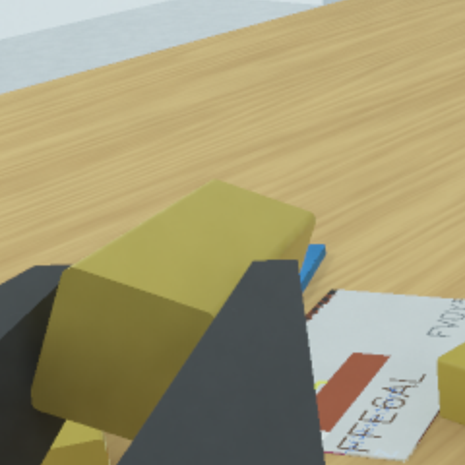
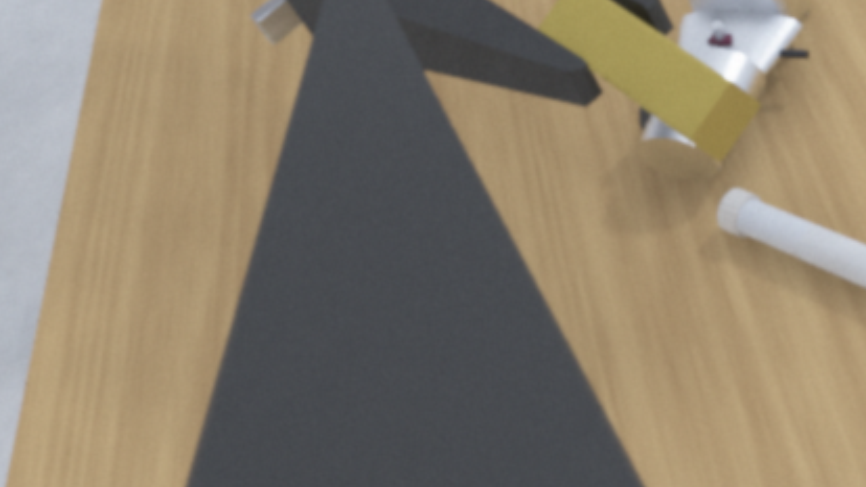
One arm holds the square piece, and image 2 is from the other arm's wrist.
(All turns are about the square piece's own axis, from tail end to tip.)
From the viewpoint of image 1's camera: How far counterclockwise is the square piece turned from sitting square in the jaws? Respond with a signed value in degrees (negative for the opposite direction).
-21
